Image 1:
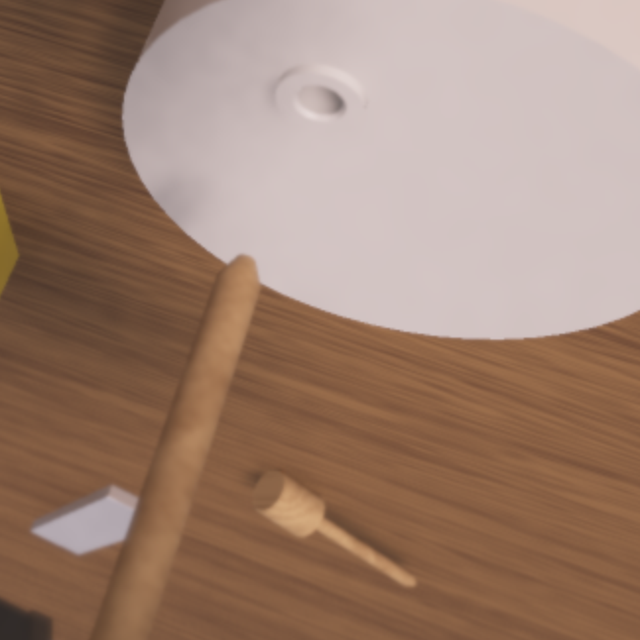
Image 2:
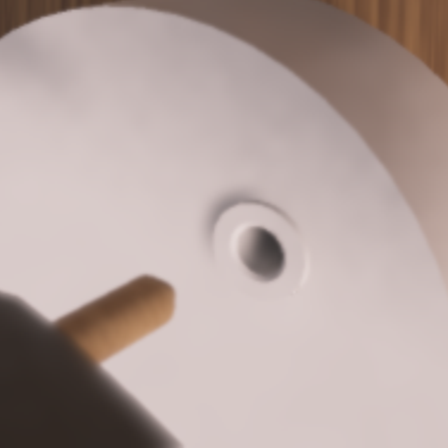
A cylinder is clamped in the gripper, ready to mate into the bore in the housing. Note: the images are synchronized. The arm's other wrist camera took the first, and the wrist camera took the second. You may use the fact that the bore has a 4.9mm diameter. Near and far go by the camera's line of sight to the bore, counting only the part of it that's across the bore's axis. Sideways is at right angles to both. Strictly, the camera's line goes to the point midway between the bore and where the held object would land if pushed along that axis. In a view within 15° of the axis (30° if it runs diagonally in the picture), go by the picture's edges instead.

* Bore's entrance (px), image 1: [318, 103]
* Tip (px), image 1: [246, 259]
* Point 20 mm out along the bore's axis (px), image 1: [269, 257]
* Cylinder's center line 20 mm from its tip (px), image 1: [181, 450]
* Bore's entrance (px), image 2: [257, 252]
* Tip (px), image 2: [165, 292]
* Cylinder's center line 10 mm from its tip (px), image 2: [107, 324]
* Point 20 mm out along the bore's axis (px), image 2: [163, 306]
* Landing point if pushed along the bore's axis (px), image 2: [267, 235]
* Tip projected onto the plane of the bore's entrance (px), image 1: [302, 92]
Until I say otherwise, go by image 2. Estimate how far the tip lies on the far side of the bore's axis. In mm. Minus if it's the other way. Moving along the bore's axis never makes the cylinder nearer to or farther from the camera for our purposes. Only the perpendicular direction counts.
-2.0
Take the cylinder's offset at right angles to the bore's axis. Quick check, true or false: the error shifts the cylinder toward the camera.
True
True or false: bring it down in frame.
True
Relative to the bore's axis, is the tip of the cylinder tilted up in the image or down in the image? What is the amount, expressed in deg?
0.0°
